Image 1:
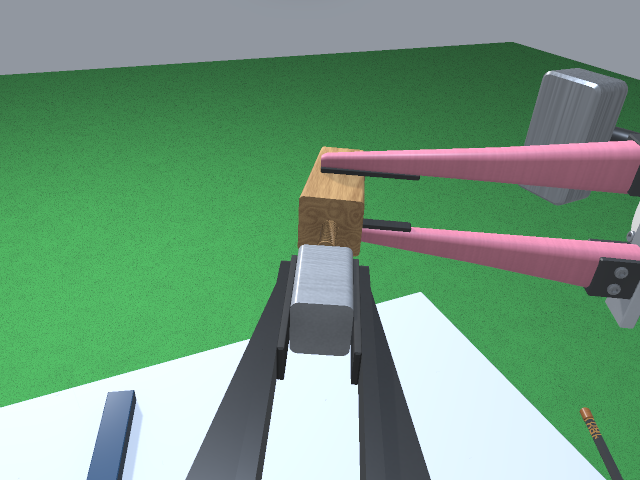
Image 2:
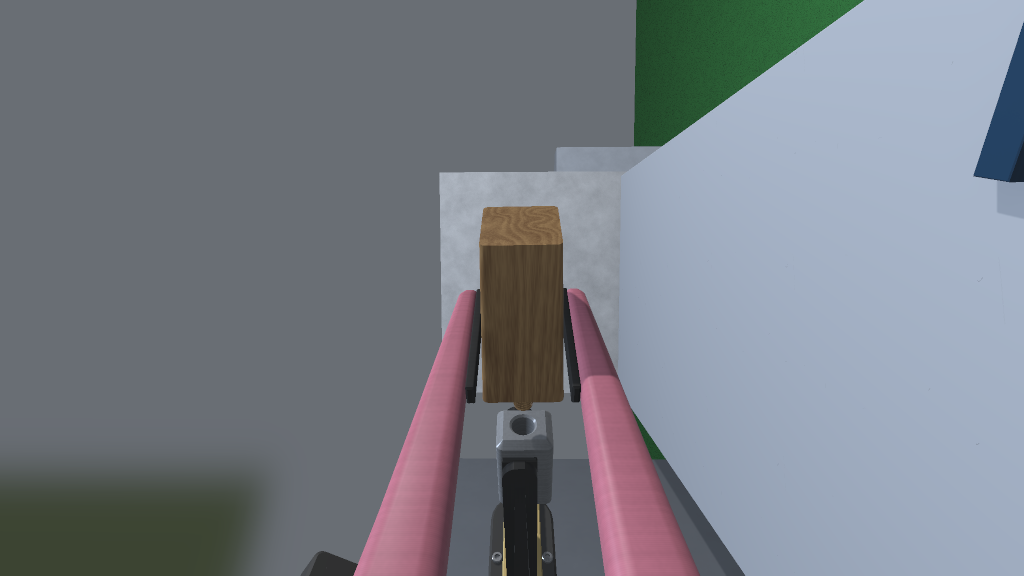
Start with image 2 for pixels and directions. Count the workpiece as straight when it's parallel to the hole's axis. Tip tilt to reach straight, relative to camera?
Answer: 4° toward the camera.

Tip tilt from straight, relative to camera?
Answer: 4° away from the camera.

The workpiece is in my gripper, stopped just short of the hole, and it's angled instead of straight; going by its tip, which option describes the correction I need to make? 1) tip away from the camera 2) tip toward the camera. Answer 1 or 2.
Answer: 2
